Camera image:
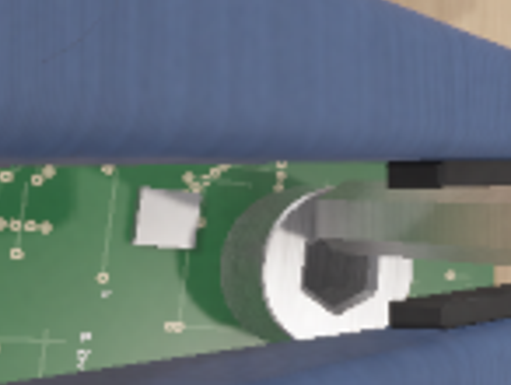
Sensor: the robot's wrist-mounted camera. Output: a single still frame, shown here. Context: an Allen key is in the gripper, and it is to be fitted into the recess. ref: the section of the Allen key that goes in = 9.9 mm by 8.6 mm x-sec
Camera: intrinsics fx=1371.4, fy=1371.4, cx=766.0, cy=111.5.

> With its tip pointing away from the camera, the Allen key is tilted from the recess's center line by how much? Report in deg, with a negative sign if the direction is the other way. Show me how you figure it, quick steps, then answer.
If it were straight, the Allen key would be seen about 28° from end-on
It's seen about 28° from end-on
Its back end leans 28 - 28 = 0°
Answer: 0
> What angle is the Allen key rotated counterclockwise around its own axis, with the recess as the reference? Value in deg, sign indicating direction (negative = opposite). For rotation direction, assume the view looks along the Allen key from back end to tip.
8
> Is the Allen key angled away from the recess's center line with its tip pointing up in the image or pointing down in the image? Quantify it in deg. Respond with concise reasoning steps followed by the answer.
Tip at (344, 216)
30 mm back along its center line: (467, 221)
If it were straight, that would be at (466, 216)
The difference has a component of 5.0 px down in the image
At about 8.41 px/mm, that's 5.0 / 8.41 = 0.6 mm
Its back end leans asin(0.6 / 30) = 1° that way, so its tip points up in the image
Answer: Up, 1°
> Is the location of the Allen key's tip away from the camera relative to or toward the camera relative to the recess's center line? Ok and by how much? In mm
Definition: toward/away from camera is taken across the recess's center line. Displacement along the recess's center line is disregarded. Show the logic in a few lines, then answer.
Tip at (344, 216), recess at (341, 268)
Gap along the axis ≈ 1.7 mm
Pushed straight in, it lands at (338, 216)
Its miss has a component of 6.1 px toward the camera
Scale that way ≈ 6.83 px/mm
Offset = 6.1 / 6.83 = 0.9 mm
Answer: Toward, 0.9 mm
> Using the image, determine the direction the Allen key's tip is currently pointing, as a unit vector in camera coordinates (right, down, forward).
[-0.71, 0.04, 0.71]
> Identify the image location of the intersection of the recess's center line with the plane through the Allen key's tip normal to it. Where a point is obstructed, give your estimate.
(347, 269)
